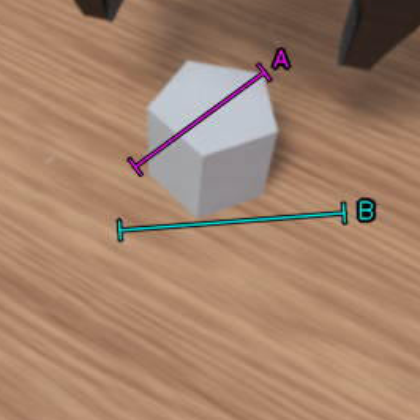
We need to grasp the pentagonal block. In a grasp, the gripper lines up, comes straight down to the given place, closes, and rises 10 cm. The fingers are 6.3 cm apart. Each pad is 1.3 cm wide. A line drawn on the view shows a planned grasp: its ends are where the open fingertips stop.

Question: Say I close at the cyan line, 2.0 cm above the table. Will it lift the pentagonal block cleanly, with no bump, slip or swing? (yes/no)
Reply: no
